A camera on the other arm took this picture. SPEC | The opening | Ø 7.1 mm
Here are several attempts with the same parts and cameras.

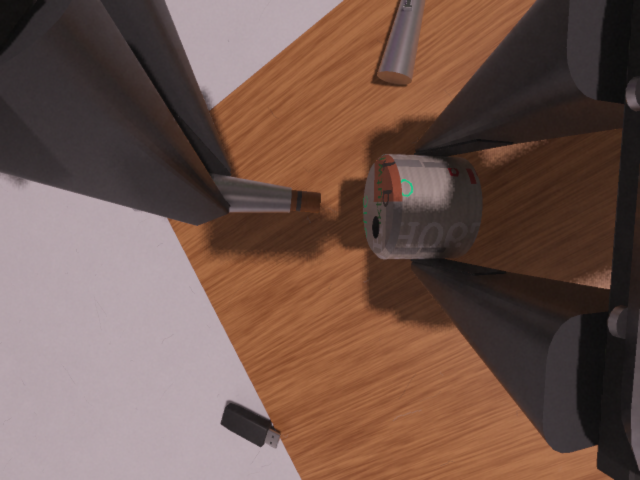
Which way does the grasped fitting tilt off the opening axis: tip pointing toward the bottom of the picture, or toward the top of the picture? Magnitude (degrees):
4 deg down

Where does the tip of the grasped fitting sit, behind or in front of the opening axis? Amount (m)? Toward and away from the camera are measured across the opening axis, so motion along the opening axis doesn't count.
0.004 m behind

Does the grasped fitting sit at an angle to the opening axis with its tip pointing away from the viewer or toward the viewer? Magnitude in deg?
3 deg toward
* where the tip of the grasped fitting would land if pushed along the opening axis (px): [371, 203]

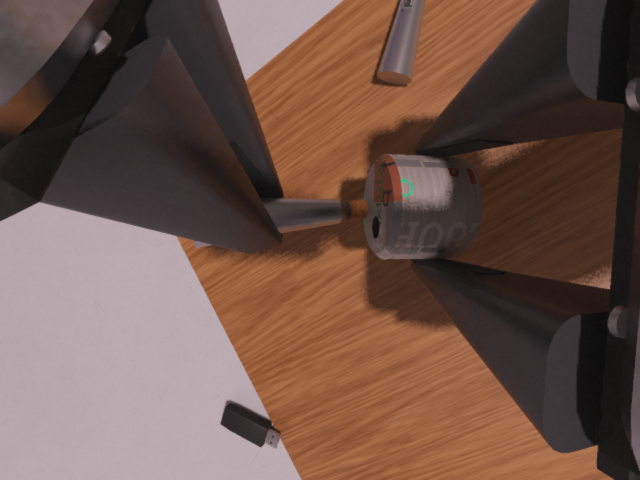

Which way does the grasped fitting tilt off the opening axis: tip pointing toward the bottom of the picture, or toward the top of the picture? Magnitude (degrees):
5 deg up

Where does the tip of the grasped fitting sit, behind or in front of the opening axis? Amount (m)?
0.009 m behind

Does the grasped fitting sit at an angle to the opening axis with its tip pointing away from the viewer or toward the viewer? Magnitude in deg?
4 deg away
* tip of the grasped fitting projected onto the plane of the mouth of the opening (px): [367, 209]

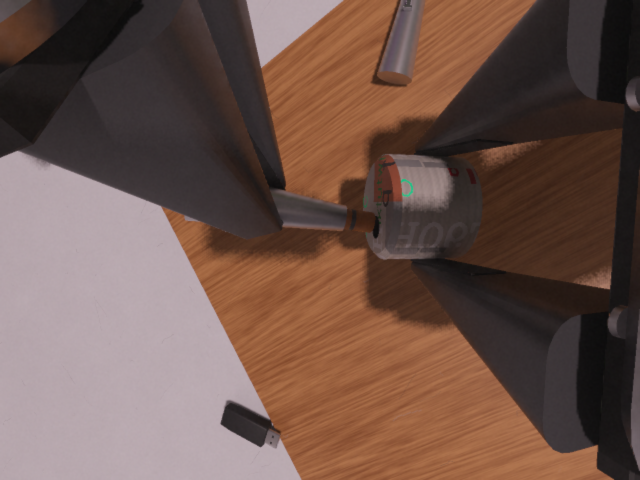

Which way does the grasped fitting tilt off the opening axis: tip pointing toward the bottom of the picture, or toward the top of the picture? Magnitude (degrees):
8 deg down

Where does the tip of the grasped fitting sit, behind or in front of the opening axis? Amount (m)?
0.001 m in front

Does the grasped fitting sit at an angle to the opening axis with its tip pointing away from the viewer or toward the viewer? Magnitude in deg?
0 deg
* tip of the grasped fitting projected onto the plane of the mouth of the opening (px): [376, 222]

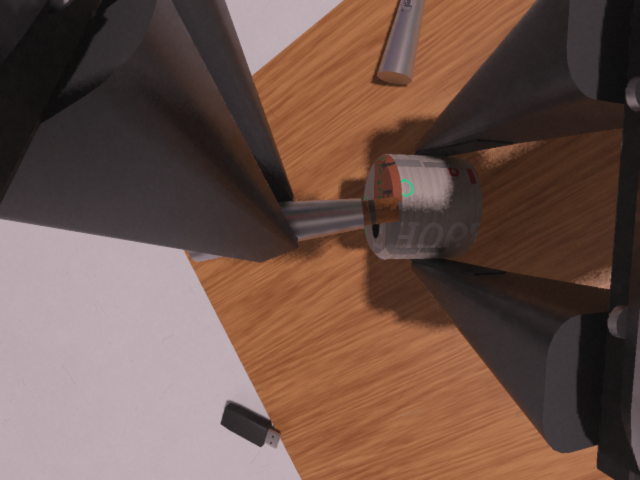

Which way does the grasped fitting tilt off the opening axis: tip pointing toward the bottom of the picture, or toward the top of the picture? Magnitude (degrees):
7 deg up

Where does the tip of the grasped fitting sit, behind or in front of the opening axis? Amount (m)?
0.021 m in front

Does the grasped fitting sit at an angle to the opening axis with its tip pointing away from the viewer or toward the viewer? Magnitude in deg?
15 deg toward
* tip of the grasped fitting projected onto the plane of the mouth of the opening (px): [401, 208]

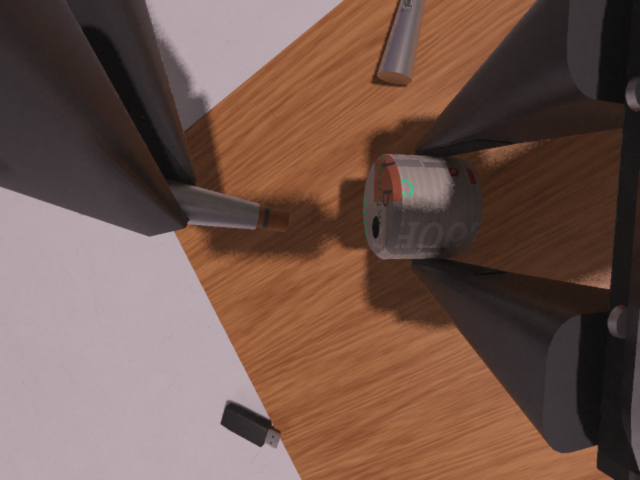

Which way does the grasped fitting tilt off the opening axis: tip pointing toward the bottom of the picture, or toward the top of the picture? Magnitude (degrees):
9 deg down

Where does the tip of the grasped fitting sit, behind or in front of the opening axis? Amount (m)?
0.001 m behind

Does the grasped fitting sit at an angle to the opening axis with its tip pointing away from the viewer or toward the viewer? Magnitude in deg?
6 deg away
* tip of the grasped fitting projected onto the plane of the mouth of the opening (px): [374, 222]

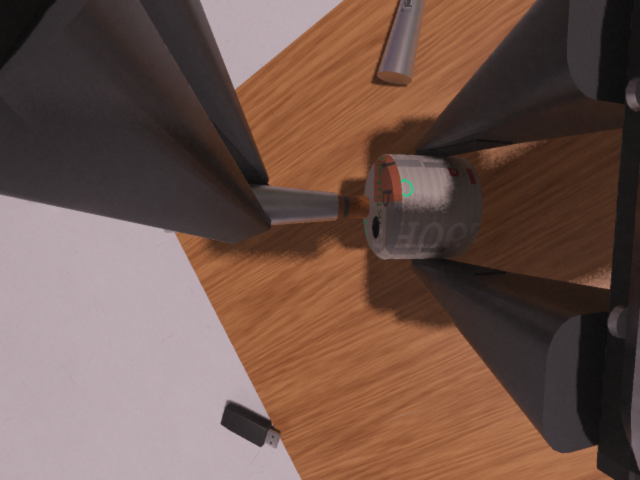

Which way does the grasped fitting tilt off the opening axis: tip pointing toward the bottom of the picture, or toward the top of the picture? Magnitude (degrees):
0 deg

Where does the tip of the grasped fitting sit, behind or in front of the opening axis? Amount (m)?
0.009 m in front

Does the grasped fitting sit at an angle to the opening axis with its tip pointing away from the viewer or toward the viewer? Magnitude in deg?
0 deg
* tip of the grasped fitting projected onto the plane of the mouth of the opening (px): [385, 207]

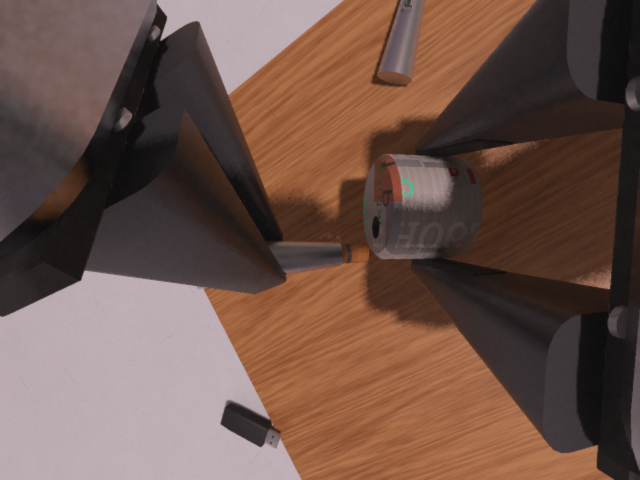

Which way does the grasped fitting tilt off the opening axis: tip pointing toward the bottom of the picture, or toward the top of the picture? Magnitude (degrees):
3 deg up

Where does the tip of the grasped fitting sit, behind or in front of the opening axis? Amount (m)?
0.009 m behind

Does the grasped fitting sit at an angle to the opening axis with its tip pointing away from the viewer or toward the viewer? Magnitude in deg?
1 deg away
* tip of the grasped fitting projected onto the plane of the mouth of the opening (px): [366, 252]

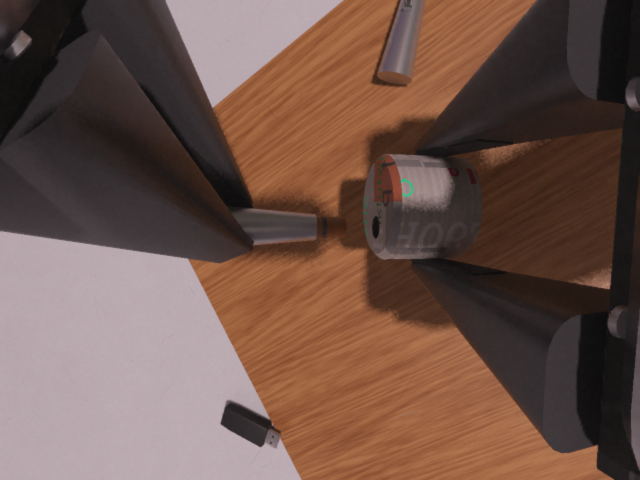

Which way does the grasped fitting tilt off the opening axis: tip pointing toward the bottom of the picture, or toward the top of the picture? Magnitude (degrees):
0 deg

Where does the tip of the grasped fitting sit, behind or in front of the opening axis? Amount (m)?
0.000 m

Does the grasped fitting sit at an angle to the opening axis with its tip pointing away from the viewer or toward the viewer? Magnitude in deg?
0 deg
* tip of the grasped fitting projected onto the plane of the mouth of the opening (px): [375, 227]
